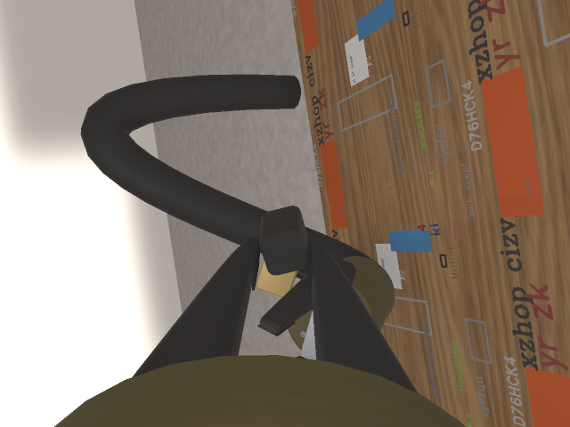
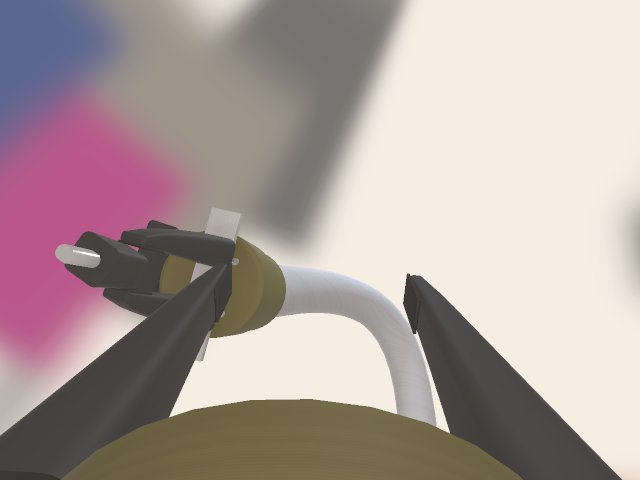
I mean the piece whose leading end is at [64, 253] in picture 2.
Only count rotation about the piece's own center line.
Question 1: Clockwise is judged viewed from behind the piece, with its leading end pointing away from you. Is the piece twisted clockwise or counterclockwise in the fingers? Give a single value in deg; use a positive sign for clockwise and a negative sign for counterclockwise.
-18.5

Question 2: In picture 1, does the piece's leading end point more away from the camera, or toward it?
away
